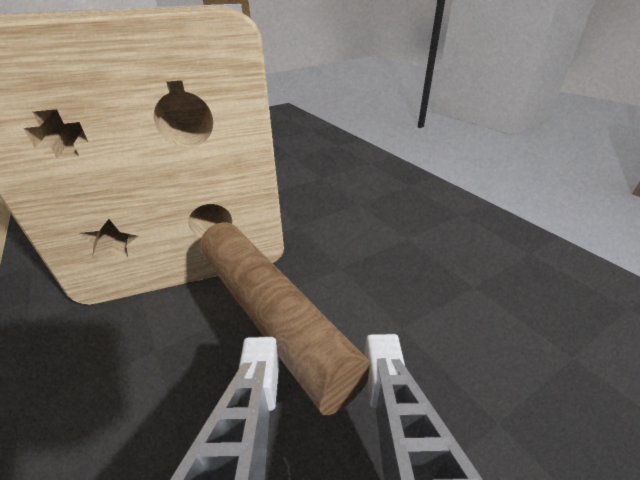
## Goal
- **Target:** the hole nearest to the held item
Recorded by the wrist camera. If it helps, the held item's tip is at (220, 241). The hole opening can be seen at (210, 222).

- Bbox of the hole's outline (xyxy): [188, 203, 232, 239]
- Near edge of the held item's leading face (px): (217, 223)
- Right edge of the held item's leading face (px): (240, 235)
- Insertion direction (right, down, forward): [-0.32, -0.57, 0.76]
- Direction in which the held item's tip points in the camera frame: [-0.60, -0.46, 0.66]
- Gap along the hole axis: 0.015 m
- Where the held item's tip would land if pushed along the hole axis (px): (218, 225)
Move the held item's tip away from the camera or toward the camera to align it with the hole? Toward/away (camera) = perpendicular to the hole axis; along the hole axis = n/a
Toward
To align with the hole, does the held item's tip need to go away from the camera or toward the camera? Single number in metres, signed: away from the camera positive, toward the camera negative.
-0.002
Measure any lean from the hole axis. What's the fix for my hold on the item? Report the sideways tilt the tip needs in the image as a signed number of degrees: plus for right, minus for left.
18.0°
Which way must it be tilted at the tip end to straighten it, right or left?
right
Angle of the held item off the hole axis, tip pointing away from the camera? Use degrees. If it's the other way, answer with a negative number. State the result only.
2.6
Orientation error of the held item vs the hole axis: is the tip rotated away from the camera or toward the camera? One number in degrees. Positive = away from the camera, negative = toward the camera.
2.6
